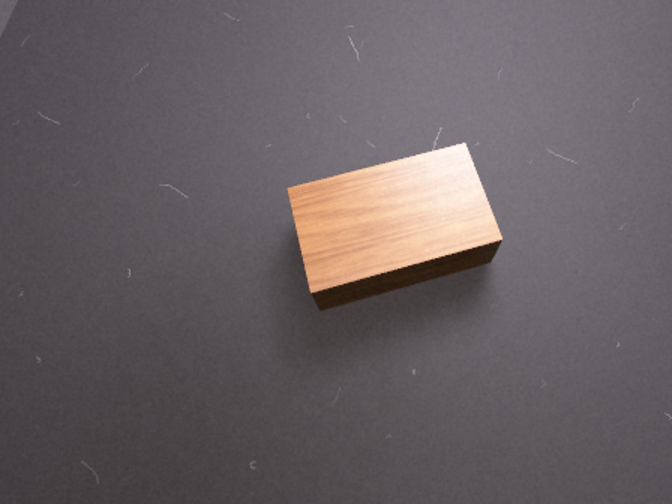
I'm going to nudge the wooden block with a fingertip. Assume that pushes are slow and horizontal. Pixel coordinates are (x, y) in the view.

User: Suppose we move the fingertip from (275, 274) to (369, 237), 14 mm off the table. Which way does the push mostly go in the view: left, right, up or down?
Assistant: right

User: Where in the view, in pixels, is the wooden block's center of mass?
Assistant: (392, 226)

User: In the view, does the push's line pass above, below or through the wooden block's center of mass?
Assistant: Through it

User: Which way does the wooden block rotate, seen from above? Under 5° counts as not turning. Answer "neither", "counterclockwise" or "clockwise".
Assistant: neither
